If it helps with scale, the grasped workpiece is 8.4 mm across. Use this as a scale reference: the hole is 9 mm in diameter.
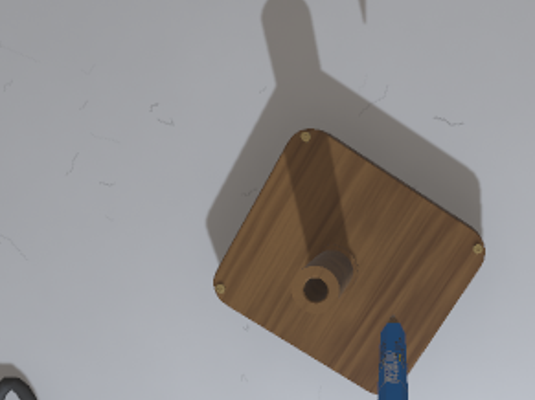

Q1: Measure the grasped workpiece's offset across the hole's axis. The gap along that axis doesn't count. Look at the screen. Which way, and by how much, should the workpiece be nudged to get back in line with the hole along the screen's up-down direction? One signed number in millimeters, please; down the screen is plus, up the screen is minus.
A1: -8.5 mm
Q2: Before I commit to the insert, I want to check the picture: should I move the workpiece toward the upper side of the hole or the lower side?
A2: Move it toward the upper side in the picture.
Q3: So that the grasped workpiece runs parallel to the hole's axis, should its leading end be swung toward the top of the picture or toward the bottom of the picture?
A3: down
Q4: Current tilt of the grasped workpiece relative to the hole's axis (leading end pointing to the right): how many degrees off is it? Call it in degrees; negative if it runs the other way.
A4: -3
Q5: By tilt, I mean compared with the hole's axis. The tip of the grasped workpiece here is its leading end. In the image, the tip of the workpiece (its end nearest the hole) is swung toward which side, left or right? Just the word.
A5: left
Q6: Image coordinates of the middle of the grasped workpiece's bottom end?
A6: (393, 315)
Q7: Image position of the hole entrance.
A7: (315, 289)
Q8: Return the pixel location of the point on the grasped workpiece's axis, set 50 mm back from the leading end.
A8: (393, 368)
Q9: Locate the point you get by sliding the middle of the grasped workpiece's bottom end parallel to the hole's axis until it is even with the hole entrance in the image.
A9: (393, 313)
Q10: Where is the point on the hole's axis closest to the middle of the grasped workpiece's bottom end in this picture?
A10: (313, 292)
